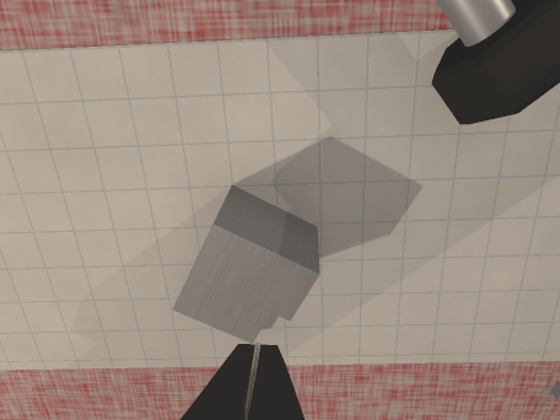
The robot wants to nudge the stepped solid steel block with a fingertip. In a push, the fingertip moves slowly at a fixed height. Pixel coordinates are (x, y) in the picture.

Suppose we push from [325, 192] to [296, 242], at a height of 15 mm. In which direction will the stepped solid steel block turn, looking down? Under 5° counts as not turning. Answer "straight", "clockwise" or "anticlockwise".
clockwise
